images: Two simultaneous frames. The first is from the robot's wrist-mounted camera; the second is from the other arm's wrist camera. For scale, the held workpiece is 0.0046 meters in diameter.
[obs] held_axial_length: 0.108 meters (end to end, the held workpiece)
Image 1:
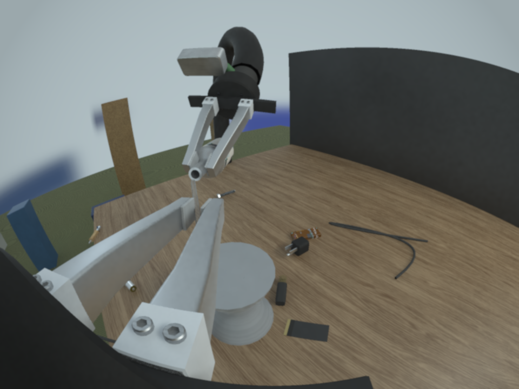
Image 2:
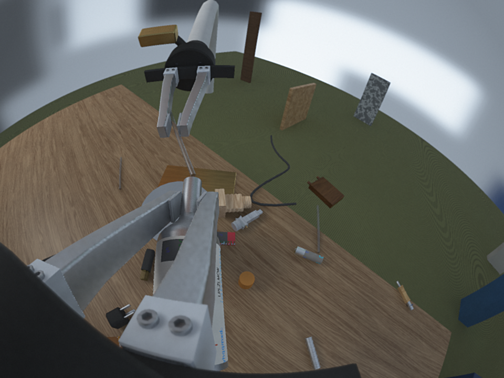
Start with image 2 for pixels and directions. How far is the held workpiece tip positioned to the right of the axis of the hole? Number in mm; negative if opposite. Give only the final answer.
-0.1
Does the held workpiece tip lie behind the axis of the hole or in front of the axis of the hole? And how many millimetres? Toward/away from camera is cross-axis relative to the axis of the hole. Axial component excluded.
4.2 mm behind
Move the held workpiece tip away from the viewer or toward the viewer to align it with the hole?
toward
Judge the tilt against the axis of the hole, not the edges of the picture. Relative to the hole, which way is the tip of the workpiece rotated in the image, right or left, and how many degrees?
Right, 21 degrees
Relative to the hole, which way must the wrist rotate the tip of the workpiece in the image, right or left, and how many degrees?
Left, 21 degrees
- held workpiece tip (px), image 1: [192, 181]
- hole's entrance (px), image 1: [195, 174]
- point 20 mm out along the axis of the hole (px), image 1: [188, 180]
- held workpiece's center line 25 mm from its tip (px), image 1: [194, 190]
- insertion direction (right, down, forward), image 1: [0.03, -0.38, 0.92]
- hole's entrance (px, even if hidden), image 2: [192, 182]
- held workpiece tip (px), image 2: [193, 175]
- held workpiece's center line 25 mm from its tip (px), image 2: [185, 156]
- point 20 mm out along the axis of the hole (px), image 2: [194, 164]
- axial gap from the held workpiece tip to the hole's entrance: 11.0 mm
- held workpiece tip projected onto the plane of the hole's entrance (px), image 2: [192, 185]
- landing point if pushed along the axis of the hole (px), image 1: [196, 178]
